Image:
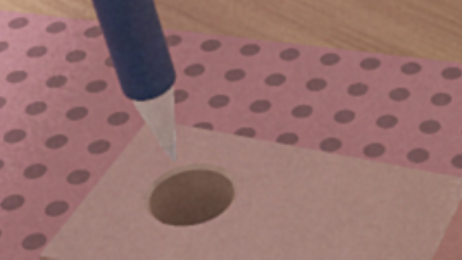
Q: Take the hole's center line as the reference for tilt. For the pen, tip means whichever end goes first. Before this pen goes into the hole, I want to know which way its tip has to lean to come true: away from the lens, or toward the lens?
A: Toward the lens
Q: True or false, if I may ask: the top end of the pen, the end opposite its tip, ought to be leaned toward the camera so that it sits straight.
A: False
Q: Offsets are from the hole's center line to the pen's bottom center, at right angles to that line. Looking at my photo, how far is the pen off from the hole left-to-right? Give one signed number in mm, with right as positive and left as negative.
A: -1.9 mm
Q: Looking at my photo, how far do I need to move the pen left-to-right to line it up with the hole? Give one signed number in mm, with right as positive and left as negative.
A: +1.9 mm
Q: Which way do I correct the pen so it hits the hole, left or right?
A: right
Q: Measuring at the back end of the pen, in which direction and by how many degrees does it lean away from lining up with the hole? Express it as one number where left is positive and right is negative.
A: +7°
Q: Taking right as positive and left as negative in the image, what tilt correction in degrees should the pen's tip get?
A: -7°
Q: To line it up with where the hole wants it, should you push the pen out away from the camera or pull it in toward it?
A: Push out
